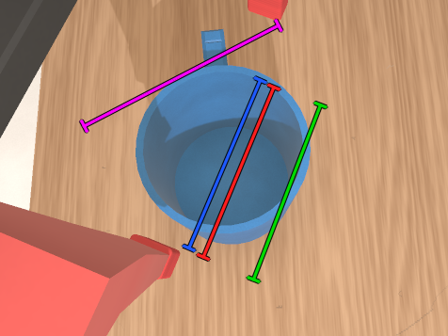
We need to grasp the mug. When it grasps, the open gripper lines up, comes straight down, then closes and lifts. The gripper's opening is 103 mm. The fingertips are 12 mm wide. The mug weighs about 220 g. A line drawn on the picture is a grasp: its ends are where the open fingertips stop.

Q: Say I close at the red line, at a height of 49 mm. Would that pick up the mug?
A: Yes.
